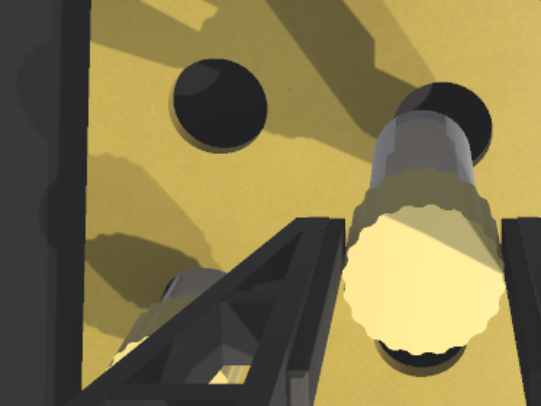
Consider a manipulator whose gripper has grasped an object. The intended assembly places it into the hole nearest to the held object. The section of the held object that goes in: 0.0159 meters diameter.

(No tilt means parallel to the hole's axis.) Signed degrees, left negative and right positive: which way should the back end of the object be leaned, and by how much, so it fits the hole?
-2°
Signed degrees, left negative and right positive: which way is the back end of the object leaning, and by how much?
+2°
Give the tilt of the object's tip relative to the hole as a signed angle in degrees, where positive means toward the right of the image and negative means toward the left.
-2°
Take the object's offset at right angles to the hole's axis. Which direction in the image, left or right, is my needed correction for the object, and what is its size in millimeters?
Right, 3 mm
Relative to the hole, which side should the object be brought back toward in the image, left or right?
Right
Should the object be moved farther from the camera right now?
No
